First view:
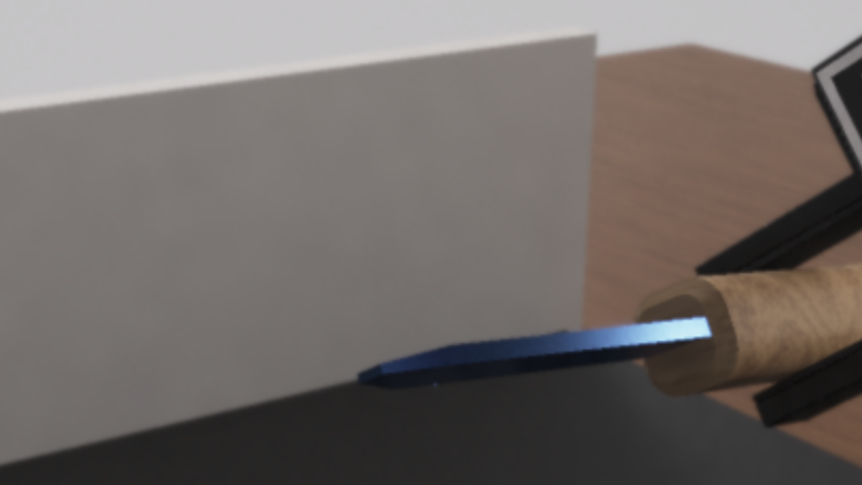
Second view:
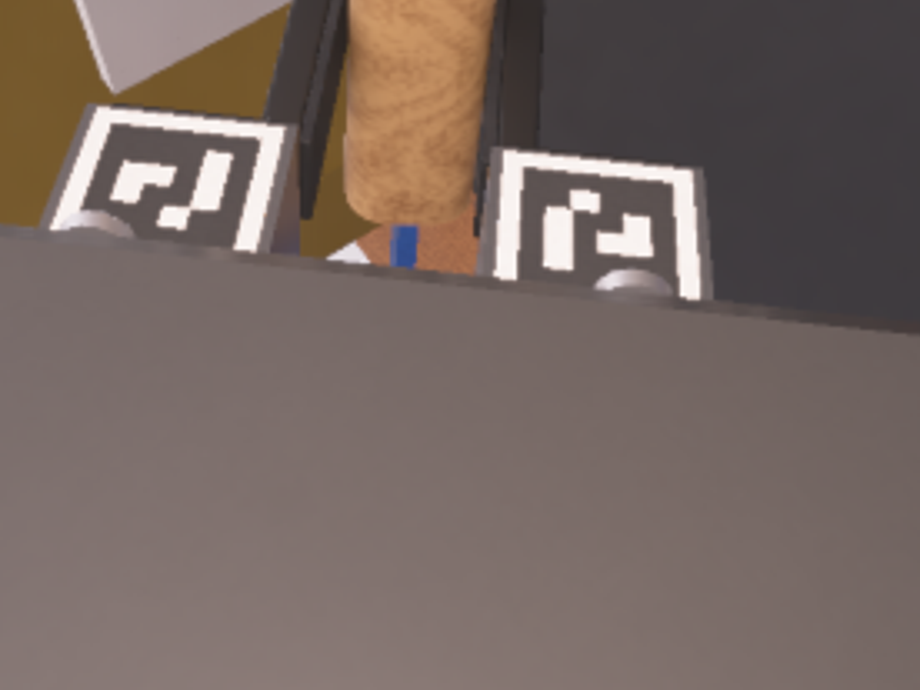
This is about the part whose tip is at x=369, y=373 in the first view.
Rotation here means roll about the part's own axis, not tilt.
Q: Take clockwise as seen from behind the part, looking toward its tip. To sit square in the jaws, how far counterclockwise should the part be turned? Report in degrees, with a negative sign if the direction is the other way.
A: -8
